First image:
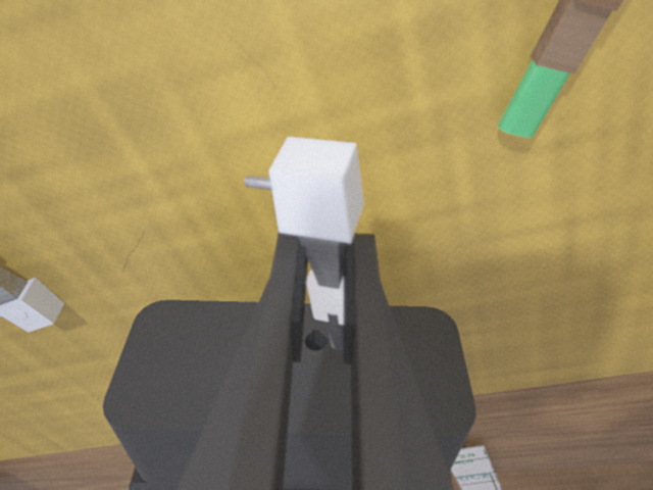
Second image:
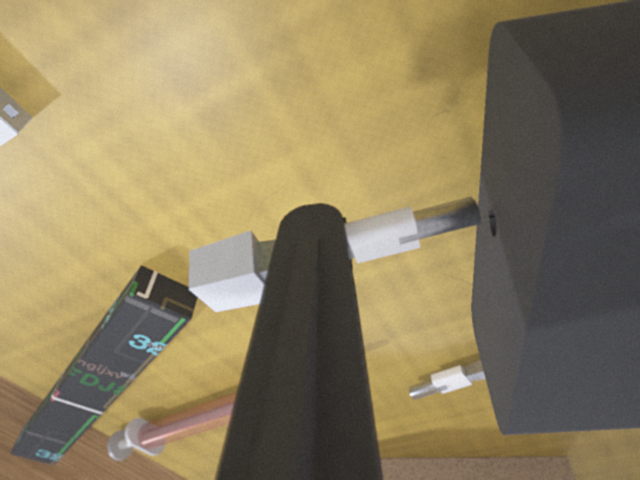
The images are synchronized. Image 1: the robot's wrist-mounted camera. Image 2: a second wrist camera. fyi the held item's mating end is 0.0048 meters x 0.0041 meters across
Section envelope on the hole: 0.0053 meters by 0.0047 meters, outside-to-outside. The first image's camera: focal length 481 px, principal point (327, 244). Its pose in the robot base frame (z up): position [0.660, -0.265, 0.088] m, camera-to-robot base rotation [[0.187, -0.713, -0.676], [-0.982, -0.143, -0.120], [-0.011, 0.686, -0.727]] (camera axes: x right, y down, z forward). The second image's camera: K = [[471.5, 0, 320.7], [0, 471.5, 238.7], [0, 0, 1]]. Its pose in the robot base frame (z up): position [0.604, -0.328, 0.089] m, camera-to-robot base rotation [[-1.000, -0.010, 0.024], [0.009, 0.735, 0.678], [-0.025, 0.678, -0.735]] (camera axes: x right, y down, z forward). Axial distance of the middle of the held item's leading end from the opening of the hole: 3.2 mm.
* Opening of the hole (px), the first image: (315, 341)
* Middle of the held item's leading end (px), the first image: (340, 341)
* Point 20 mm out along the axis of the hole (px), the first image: (317, 275)
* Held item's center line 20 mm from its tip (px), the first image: (331, 281)
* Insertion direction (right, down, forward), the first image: [-0.03, 0.73, 0.69]
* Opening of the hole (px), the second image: (492, 223)
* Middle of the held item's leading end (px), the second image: (477, 211)
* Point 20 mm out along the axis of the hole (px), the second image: (371, 236)
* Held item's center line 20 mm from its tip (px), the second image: (352, 243)
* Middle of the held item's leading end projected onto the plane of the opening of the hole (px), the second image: (498, 209)
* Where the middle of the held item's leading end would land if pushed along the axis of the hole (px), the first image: (339, 351)
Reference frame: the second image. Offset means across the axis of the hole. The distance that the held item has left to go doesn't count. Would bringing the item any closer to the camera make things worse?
Yes
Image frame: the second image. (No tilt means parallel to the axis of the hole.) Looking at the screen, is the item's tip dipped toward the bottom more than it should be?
No
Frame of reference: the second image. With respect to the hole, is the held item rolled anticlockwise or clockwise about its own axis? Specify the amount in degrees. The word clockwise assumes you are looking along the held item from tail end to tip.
16 degrees clockwise
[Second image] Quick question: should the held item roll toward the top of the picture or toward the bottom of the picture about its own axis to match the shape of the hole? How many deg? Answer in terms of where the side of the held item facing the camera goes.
16 degrees up
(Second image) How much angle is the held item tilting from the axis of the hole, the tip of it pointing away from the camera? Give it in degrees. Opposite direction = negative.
-1
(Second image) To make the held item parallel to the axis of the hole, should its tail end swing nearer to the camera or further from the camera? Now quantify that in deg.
1 degree nearer
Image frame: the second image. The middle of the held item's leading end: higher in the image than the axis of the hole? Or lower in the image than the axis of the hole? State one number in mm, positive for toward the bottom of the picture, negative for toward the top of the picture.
-2.2
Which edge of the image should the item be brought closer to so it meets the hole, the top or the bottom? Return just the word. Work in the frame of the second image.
bottom
